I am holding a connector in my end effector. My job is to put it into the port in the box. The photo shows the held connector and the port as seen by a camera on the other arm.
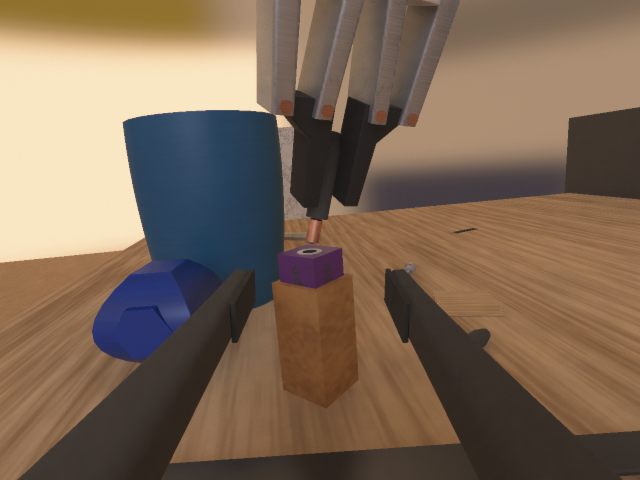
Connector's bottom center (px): (311, 243)
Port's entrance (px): (309, 251)
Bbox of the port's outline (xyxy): [302, 249, 316, 253]
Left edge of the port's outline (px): (302, 252)
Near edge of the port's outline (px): (309, 253)
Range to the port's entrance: 16.0 cm
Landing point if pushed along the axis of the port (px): (312, 251)

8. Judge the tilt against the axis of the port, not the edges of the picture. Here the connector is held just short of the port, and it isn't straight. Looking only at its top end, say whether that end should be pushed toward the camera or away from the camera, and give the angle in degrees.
Toward the camera, 5°

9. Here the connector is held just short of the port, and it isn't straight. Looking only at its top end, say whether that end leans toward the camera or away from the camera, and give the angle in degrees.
Away from the camera, 5°

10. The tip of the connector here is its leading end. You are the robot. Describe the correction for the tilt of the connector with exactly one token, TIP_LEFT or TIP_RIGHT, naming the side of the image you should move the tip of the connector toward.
TIP_RIGHT

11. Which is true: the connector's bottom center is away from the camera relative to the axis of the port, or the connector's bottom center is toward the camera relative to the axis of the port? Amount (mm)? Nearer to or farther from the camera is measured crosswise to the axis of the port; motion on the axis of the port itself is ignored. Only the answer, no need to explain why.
Away, 0.4 mm
